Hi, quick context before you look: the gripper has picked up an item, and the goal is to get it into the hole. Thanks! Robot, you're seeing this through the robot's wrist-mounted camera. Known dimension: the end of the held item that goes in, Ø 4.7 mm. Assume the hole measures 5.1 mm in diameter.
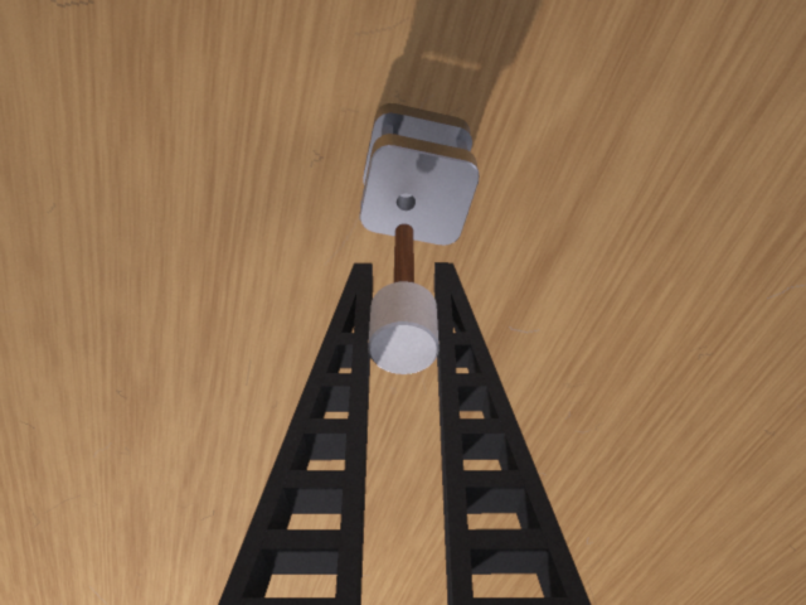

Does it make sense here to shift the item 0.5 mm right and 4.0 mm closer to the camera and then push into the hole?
Yes. It's already straight, so go ahead.
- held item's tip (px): (404, 231)
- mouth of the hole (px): (406, 202)
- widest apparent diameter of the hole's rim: 19 px
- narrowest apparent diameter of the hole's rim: 17 px
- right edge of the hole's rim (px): (415, 202)
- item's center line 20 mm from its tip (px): (403, 278)
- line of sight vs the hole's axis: 28.9°
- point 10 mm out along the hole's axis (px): (406, 222)
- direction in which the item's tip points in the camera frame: [0.01, -0.62, 0.79]
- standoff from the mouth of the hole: 7.9 mm
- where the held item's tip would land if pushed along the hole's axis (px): (404, 215)
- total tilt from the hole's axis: 0.4°
